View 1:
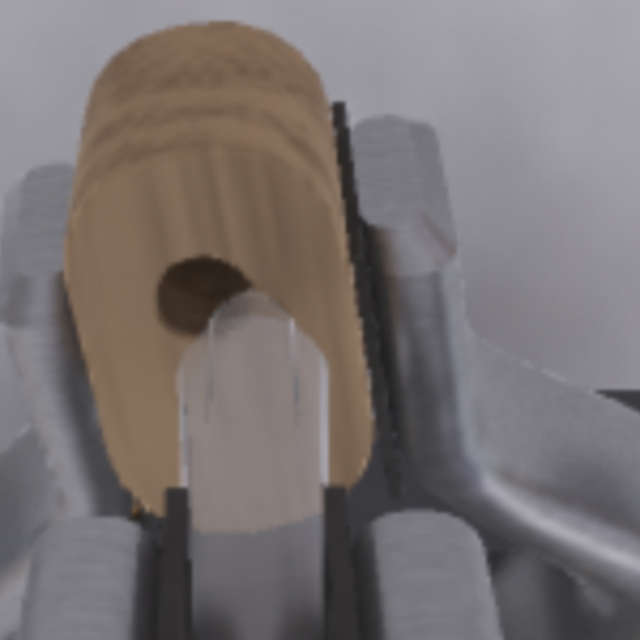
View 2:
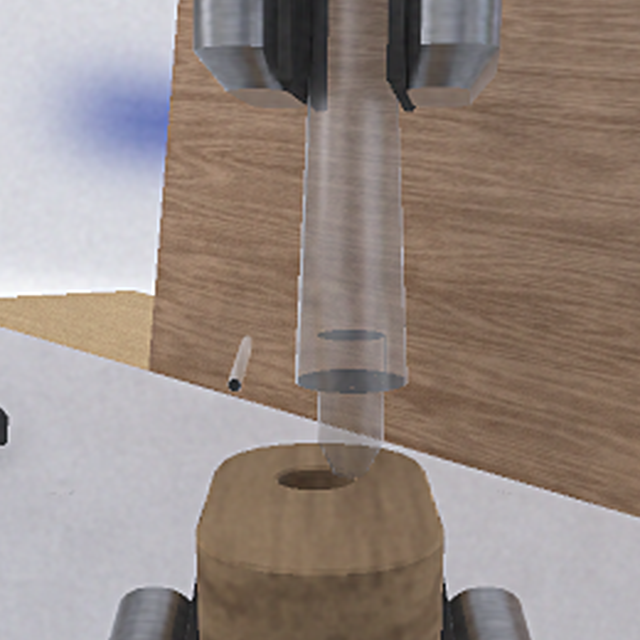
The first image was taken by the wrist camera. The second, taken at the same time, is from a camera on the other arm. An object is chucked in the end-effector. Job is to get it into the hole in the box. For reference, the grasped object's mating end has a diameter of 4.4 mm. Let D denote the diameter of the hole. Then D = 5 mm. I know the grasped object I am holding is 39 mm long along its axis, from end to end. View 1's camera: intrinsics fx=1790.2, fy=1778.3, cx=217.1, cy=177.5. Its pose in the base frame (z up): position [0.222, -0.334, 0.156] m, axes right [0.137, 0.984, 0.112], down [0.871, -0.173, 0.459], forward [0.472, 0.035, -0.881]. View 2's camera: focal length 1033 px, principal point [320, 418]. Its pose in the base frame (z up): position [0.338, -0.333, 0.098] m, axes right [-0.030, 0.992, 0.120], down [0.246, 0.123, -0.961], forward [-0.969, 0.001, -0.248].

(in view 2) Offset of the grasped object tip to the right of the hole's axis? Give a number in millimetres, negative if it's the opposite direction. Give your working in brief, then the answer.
Tip at [350, 473], hole at [314, 477]
Gap along the axis ≈ 0.5 mm
Pushed straight in, it lands at [350, 480]
Its miss has a component of 35.5 px right
Scale that way ≈ 14.89 px/mm
Offset = 35.5 / 14.89 = 2.4 mm
Answer: 2.4

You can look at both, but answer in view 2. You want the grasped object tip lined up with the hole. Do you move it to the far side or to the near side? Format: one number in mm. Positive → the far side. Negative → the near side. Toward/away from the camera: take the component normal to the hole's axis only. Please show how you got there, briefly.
View 2: tip at [350, 473], hole at [314, 477]
View 1: tip at [251, 308], hole at [204, 299]
Let g be the gap along the axis, d the offset away from view 2's camera, and s the offset to the right in view 2
s ≈ 2.4 mm
In view 2 it looks 0.3 mm out along the axis: 0.95 g + 0.31 d - 0.01 s = 0.3
In view 1 it looks 0.4 mm out along the axis: 0.54 g - 0.83 d - 0.15 s = 0.4
Solving: g = 0.5 mm, d = -0.6 mm
Answer: 0.6
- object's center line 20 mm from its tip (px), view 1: [256, 566]
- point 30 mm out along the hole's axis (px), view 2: [314, 1]
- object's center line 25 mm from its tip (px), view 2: [353, 80]
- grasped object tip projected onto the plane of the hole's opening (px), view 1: [251, 303]
